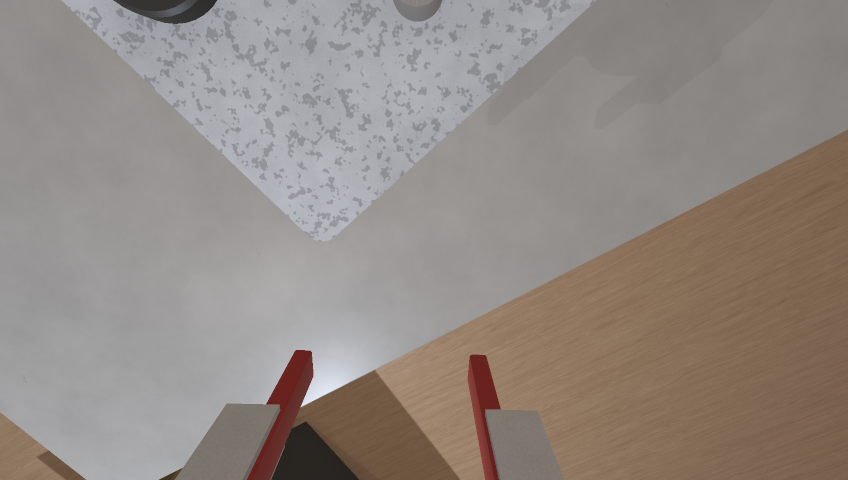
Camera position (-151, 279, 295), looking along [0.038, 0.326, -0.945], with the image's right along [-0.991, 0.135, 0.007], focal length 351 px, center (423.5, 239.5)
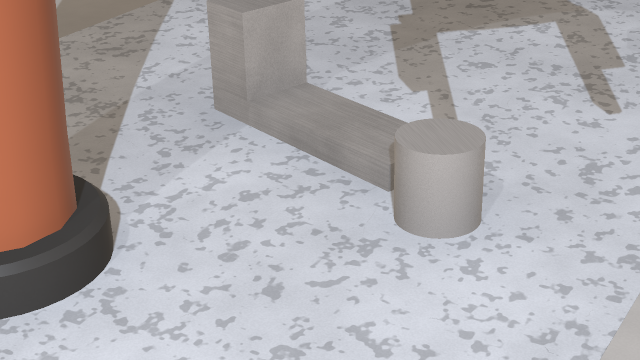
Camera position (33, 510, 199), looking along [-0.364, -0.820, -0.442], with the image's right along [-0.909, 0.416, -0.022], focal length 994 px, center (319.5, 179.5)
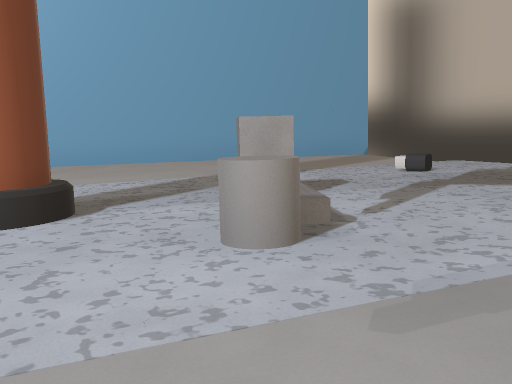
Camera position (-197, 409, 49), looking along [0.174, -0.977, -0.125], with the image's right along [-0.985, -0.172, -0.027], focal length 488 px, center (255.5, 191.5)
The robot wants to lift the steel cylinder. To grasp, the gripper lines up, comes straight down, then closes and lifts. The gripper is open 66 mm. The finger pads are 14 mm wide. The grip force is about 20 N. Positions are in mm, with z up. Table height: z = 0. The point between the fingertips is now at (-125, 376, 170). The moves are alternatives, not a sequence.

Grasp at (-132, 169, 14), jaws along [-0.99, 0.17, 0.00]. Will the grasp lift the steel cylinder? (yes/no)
no

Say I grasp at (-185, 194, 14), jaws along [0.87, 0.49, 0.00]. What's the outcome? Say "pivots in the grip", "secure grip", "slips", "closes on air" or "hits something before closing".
hits something before closing

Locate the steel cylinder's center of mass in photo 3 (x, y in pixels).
(259, 199)

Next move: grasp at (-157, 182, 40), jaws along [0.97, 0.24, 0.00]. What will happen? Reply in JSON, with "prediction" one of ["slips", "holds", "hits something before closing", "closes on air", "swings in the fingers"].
{"prediction": "closes on air"}

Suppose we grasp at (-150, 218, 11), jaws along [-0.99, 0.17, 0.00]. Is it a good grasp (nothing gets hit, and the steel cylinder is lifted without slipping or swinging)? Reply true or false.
false

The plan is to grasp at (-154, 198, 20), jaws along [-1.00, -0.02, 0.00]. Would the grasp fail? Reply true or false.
false

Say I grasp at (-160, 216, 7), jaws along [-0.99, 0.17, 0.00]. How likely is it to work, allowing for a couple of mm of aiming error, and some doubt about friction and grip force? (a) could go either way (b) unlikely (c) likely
b

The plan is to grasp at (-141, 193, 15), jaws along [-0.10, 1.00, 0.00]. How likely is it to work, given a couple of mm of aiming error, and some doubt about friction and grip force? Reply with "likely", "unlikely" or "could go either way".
unlikely
